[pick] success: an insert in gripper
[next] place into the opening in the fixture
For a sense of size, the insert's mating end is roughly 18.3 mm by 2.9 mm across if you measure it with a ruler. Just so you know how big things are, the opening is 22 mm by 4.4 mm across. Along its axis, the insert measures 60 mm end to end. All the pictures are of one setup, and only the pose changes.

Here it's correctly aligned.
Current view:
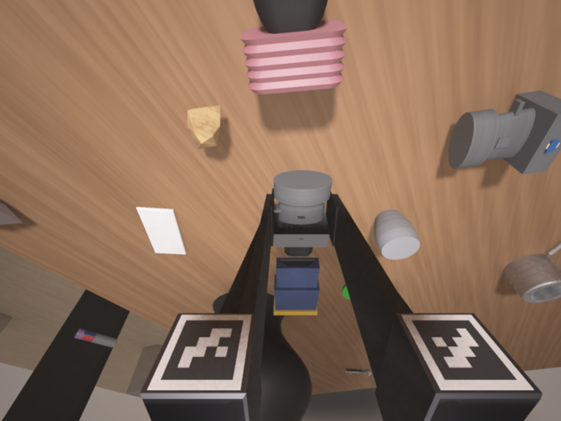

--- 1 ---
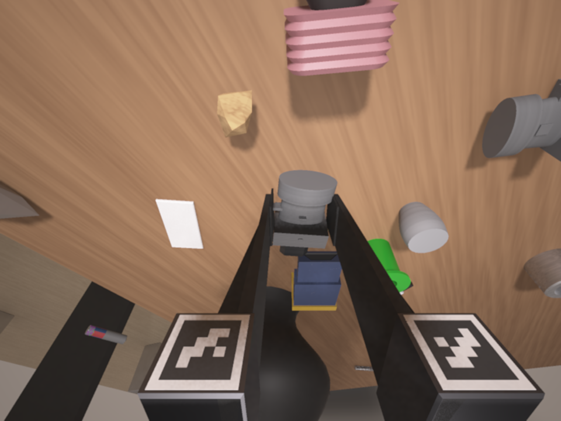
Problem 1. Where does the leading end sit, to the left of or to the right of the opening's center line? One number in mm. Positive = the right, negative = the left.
-18

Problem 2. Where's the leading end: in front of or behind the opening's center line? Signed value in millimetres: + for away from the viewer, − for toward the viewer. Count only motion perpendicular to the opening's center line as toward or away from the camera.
-3

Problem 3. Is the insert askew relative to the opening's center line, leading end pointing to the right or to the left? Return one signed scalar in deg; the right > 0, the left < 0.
-6
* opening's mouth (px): (320, 256)
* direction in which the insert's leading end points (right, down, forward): [-0.10, 0.72, 0.68]
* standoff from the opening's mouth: 3 mm
